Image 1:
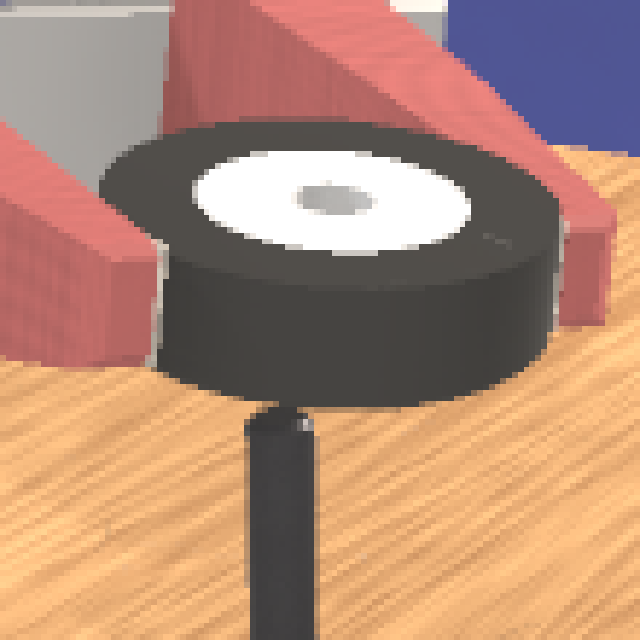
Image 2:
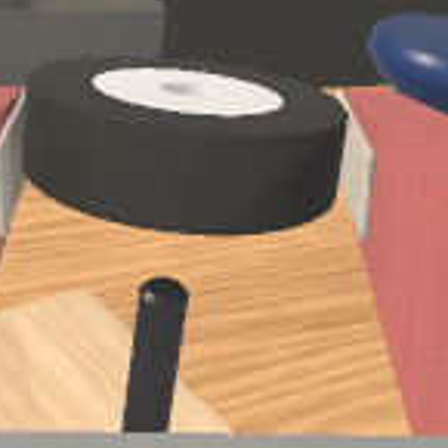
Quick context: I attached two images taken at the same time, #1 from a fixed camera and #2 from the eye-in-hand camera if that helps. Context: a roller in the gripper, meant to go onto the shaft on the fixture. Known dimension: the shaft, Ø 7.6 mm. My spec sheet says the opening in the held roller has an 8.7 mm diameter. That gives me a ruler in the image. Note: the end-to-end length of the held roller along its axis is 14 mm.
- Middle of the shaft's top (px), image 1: (280, 415)
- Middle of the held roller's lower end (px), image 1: (324, 319)
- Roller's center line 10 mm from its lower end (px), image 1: (331, 234)
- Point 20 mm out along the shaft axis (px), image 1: (277, 244)
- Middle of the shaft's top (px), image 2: (164, 287)
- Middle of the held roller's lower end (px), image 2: (178, 176)
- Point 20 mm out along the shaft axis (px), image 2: (181, 168)
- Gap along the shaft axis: 14.0 mm
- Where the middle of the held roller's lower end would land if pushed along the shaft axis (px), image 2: (167, 254)
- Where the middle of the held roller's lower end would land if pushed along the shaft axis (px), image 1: (326, 439)
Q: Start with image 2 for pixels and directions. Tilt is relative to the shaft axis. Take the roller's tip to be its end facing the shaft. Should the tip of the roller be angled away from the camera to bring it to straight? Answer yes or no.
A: yes
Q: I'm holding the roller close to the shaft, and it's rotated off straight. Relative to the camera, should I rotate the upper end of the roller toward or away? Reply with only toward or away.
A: toward
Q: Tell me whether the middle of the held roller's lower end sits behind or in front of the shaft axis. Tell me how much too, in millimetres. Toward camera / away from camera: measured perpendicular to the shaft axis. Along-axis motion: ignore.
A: 9.8 mm behind
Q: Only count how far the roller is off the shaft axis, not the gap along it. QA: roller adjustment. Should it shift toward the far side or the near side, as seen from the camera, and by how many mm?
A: Near side, 9.8 mm
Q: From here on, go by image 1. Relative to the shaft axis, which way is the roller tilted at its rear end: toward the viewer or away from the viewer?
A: Toward
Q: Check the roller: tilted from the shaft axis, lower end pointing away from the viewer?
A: Yes
